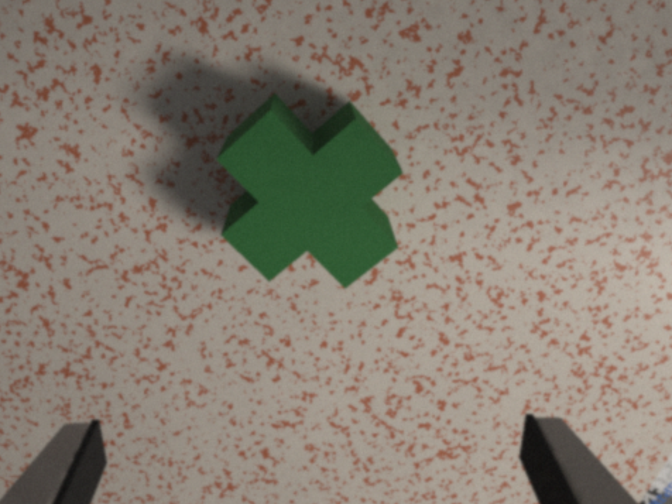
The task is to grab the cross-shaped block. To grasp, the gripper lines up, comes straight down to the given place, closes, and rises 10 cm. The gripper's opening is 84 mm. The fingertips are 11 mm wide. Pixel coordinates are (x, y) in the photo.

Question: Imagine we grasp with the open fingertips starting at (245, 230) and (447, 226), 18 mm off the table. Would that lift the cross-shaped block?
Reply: No.
